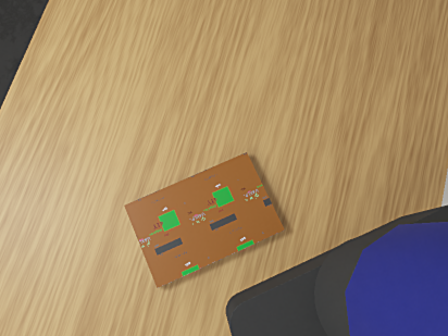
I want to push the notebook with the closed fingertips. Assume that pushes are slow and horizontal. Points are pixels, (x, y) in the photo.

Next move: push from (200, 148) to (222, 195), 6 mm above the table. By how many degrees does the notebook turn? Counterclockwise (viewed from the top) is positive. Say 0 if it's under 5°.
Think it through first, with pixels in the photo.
In the photo, it goes mostly down.
The center of mass is at (203, 218).
The push's line passes right of the center of mass.
Pushing down, right of the center of mass, turns it clockwise.
Answer: -14
